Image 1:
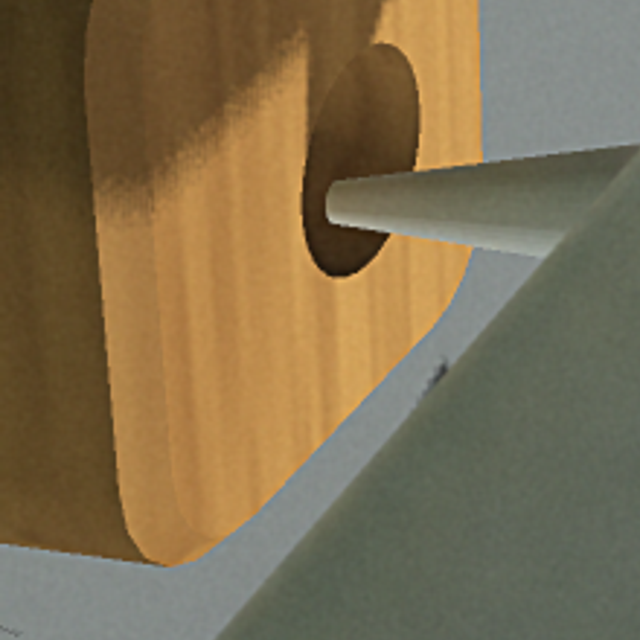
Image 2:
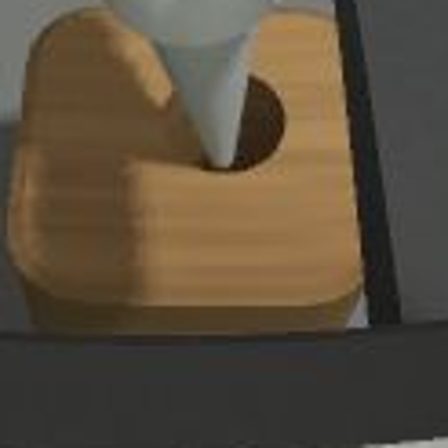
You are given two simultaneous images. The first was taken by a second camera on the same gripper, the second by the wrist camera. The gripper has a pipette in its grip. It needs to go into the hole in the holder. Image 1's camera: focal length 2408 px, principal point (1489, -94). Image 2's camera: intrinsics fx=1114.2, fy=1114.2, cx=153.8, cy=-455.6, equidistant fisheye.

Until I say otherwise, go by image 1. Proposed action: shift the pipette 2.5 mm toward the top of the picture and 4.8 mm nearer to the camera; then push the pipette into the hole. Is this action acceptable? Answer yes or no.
No. That move goes the wrong way. Tilt the pipette's tail end 7° toward the bottom of the picture, pivoting on its tip. Shift the pipette 2.5 mm toward the top of the picture and 4.8 mm further from the camera. Then push it straight in.
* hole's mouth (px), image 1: (363, 159)
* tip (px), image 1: (336, 202)
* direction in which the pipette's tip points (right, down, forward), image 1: [-1.00, -0.02, 0.02]
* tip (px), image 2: (222, 158)
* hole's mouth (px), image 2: (223, 119)
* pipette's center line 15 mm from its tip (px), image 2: (211, 86)
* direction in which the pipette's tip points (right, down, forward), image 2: [0.11, 0.86, 0.50]
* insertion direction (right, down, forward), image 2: [0.00, 0.84, 0.54]
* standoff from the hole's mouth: 1.3 mm
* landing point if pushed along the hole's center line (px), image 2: (221, 163)
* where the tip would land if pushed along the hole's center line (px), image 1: (313, 198)
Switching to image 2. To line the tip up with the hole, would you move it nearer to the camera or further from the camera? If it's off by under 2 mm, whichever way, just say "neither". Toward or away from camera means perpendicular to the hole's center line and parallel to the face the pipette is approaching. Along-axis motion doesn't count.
further
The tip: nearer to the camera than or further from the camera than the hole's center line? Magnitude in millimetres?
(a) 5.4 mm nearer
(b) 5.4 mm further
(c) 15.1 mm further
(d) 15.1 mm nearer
a
